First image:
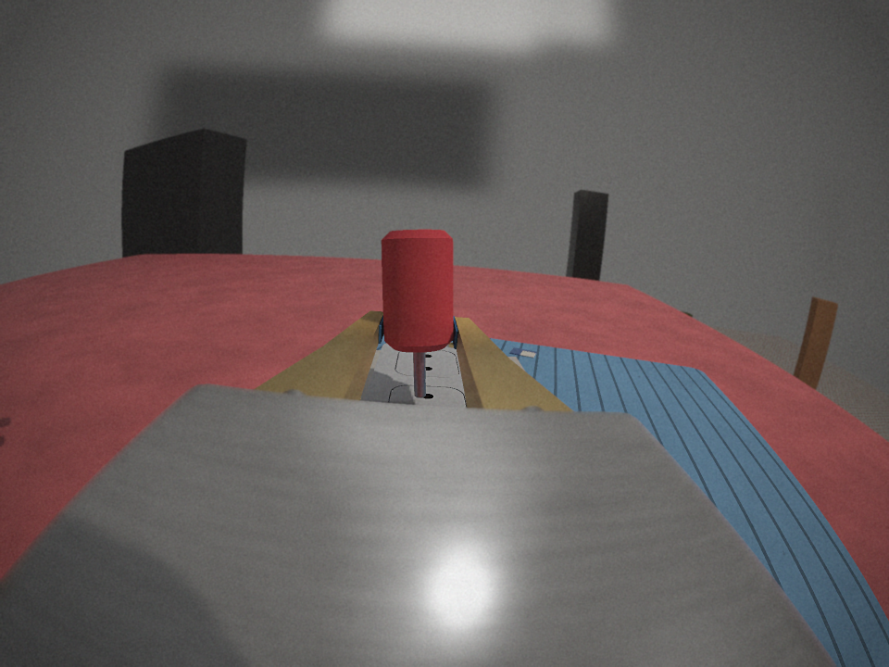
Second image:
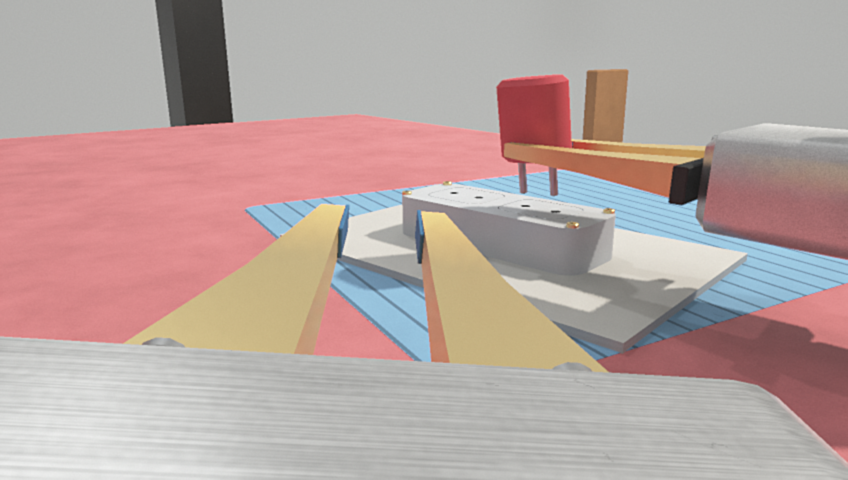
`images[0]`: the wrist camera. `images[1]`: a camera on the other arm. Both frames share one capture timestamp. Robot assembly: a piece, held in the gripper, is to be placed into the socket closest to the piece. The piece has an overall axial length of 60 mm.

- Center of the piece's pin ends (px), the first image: x=420, y=387
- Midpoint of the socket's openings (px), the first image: x=427, y=406
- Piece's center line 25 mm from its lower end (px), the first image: x=418, y=325
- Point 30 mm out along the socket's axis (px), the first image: x=431, y=336
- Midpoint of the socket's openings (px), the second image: x=540, y=208
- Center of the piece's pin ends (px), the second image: x=538, y=194
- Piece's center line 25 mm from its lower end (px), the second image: x=535, y=147
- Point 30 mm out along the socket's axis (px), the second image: x=542, y=153
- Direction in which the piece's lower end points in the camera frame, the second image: [0.11, 0.95, 0.29]
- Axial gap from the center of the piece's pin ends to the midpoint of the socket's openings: 8.6 mm
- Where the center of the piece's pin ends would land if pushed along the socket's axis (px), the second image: x=538, y=209
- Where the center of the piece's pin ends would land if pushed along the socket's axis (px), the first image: x=419, y=406

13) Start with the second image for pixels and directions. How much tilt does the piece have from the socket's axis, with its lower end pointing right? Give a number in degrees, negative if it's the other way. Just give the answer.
6

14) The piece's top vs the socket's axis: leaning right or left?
Left

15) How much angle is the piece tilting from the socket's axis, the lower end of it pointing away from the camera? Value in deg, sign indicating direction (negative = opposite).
1

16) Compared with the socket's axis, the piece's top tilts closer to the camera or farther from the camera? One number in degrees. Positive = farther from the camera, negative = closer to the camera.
-1

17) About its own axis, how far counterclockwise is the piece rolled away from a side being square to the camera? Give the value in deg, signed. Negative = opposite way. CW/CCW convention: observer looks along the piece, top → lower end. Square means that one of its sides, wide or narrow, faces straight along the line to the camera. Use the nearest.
-34

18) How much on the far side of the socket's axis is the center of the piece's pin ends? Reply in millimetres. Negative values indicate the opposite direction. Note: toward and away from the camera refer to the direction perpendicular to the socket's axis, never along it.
-3.1

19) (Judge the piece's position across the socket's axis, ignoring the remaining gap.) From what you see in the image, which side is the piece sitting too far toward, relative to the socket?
The left

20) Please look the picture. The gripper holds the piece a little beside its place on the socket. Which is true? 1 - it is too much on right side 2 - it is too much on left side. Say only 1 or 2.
2

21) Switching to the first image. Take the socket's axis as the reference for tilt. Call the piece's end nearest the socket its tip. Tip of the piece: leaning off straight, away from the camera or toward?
Toward

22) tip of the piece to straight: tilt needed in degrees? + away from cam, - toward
+4°
